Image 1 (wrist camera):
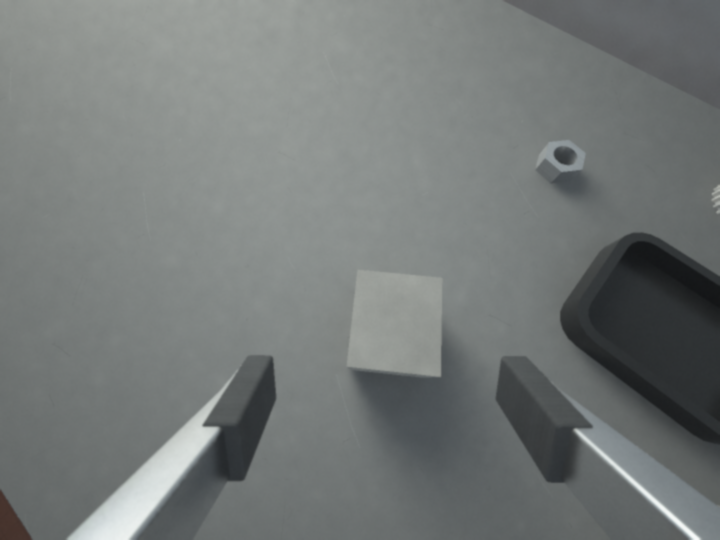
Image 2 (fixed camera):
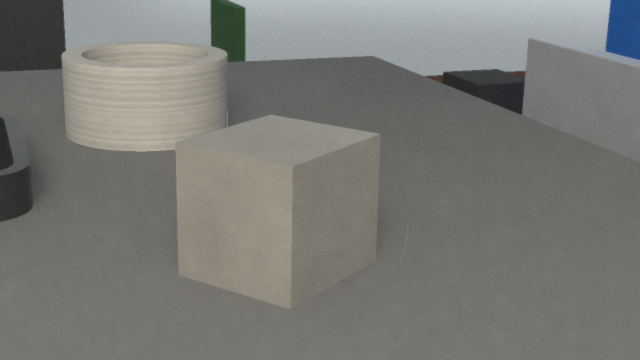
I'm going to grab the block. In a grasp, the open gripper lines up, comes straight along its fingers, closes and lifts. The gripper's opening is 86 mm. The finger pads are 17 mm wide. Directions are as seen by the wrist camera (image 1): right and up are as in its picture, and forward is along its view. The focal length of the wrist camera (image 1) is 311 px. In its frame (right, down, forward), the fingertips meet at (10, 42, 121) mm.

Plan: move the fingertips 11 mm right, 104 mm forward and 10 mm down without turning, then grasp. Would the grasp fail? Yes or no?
No

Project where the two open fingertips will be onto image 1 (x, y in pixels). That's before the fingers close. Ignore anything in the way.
(330, 341) and (449, 341)

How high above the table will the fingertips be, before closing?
12 mm
